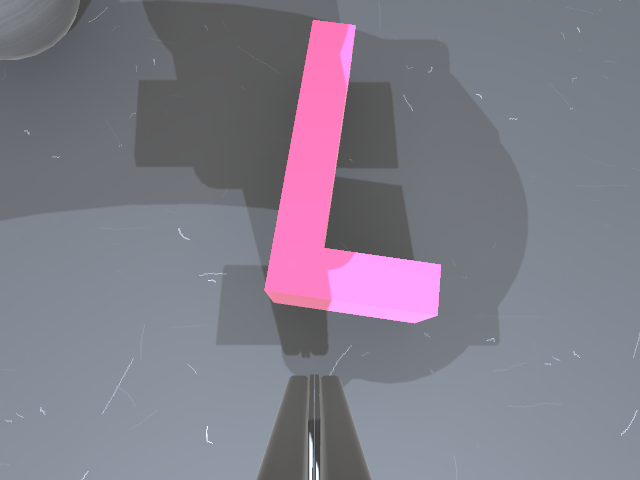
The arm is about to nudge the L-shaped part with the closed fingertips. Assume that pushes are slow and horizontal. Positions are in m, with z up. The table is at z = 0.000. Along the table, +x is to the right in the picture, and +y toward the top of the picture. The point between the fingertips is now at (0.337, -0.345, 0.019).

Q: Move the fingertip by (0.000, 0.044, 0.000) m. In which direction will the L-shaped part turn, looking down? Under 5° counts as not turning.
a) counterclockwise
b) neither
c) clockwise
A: b

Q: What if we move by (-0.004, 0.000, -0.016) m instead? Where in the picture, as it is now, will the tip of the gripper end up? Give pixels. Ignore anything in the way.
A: (301, 395)
